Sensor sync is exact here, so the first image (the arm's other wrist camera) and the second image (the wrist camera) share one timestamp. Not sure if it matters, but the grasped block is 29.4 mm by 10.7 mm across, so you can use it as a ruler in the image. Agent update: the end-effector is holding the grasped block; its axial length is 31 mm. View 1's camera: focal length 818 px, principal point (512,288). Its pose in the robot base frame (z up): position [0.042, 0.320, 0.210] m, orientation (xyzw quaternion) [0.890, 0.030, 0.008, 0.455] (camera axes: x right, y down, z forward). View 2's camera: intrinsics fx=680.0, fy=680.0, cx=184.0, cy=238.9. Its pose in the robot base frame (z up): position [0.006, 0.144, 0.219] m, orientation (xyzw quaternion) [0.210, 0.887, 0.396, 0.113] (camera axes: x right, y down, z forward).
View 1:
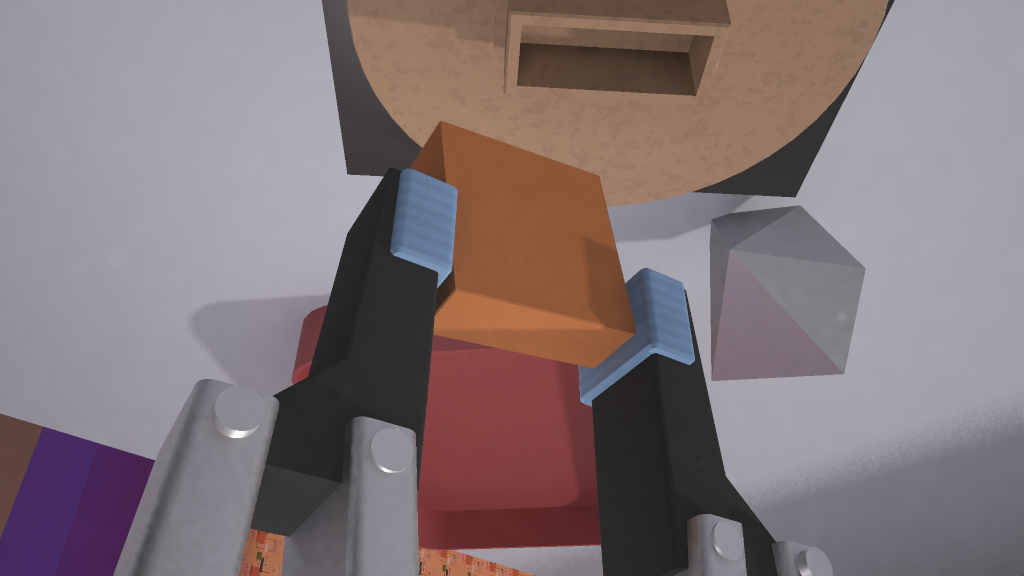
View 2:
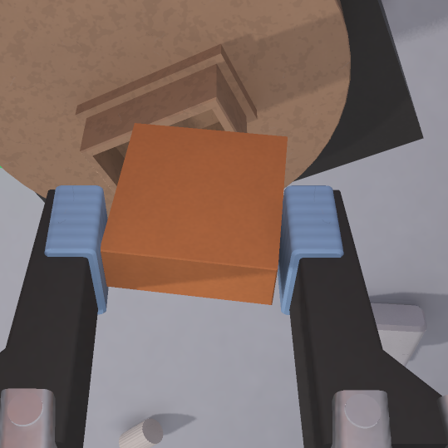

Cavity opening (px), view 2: (163,151)
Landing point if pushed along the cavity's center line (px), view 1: (508,99)
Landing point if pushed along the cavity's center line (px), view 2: (210,96)

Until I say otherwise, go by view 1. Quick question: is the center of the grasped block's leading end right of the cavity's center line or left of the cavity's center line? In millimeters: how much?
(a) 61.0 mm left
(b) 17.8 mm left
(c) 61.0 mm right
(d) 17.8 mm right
b

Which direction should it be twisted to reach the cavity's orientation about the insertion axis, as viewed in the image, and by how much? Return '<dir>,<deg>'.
counterclockwise,27

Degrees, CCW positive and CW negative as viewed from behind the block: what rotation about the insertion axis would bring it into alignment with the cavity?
27°

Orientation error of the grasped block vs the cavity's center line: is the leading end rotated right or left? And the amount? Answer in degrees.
7° left

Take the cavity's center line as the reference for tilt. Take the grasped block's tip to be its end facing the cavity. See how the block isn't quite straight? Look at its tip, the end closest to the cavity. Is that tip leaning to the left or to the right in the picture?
Left
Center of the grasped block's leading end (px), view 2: (209,149)
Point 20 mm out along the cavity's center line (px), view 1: (620,147)
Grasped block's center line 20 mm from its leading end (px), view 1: (521,268)

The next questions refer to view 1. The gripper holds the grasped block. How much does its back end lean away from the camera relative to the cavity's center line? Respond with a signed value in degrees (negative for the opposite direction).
1
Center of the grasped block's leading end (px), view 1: (507,170)
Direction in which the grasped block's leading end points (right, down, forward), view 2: [0.14, -0.78, 0.61]
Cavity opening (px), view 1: (612,61)

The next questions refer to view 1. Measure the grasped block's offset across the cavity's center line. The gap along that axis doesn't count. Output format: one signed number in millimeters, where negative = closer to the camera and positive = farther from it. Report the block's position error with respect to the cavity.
7.0

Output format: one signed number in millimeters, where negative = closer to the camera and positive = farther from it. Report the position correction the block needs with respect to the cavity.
-7.0
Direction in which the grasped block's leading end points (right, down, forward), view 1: [-0.11, -0.81, 0.58]
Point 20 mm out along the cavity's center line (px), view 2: (157,214)

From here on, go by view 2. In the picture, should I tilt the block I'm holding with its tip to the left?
Yes

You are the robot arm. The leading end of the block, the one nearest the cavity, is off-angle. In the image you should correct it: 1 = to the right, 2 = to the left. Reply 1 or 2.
2

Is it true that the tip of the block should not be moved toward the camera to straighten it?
Yes

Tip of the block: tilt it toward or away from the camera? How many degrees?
Away, 4°
